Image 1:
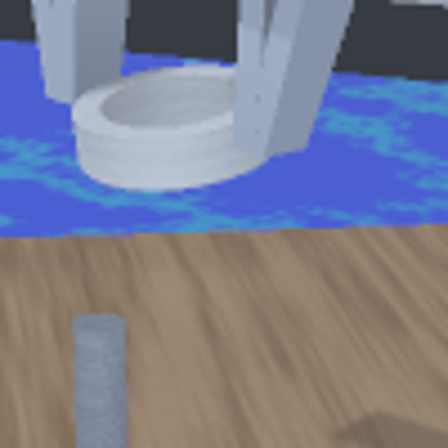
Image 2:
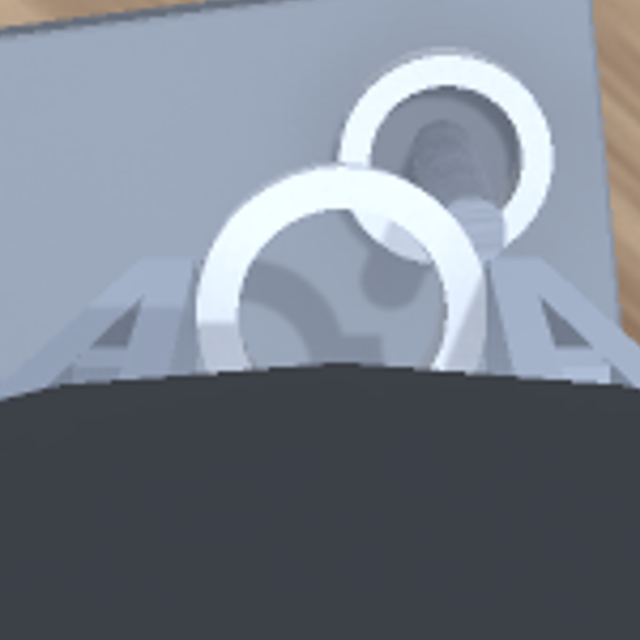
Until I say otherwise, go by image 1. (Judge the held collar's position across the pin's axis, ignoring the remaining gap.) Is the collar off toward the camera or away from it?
toward

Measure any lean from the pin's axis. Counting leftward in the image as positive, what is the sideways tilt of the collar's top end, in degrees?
7°

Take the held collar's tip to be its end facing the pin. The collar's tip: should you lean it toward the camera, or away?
toward

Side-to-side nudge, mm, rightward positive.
-9.2 mm
